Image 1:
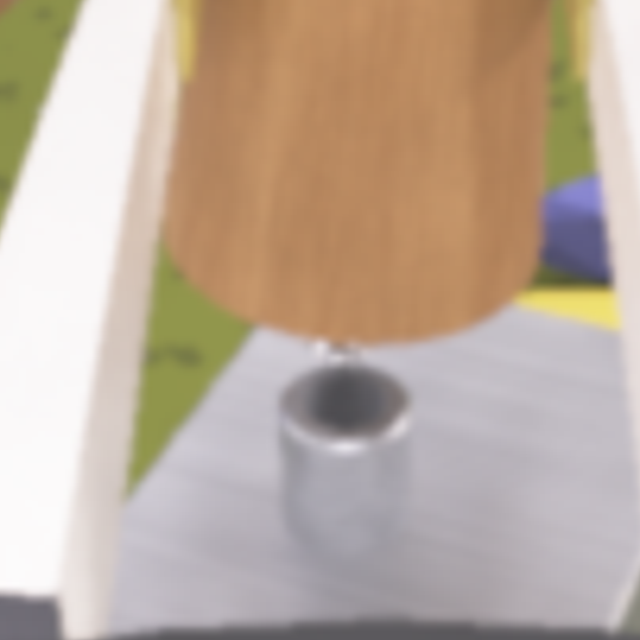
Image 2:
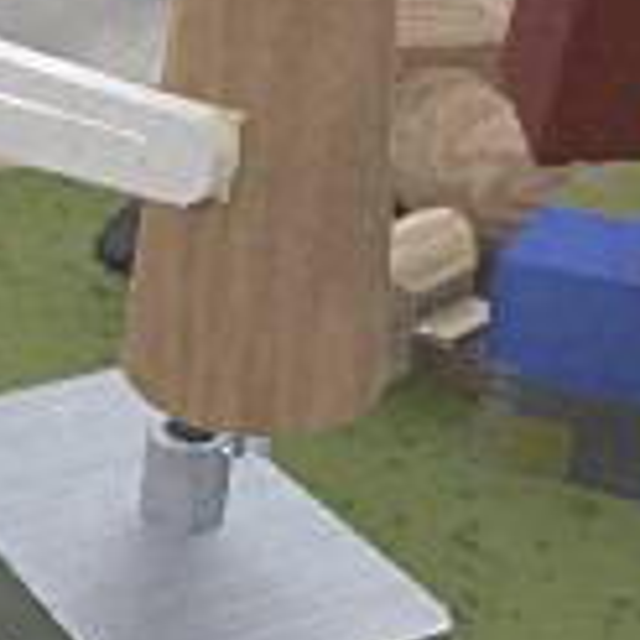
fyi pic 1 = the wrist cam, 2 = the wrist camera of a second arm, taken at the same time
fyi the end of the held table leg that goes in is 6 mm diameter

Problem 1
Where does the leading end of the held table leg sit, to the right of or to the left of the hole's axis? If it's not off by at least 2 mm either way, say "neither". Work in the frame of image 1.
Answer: neither
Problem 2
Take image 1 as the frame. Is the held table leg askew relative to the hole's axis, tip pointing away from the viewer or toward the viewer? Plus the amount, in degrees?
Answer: Away, 0.2°
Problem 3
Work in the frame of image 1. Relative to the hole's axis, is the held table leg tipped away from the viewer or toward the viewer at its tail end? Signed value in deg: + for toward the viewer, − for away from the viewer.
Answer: 0.2
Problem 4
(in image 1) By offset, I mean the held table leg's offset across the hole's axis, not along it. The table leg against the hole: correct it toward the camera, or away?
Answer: toward the camera
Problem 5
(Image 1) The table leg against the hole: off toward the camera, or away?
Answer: away
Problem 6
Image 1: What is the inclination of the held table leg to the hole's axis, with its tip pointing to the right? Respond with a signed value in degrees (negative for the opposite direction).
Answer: -5.4
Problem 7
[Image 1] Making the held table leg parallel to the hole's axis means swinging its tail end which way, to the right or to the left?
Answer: Left
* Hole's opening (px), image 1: (345, 402)
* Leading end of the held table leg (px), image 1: (338, 342)
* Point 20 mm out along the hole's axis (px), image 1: (342, 201)
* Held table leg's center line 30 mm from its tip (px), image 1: (371, 36)
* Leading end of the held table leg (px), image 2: (244, 446)
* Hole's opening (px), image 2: (191, 429)
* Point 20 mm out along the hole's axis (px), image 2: (209, 283)
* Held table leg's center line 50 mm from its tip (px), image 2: (279, 56)
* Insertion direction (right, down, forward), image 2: [-0.03, 0.86, 0.51]
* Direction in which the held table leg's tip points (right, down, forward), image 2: [0.03, 0.82, 0.57]
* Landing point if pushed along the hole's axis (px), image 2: (244, 448)
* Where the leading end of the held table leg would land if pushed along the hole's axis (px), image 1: (338, 346)
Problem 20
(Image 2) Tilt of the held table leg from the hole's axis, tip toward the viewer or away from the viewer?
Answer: Away
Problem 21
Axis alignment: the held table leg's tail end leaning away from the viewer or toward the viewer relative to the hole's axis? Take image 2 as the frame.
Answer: Toward
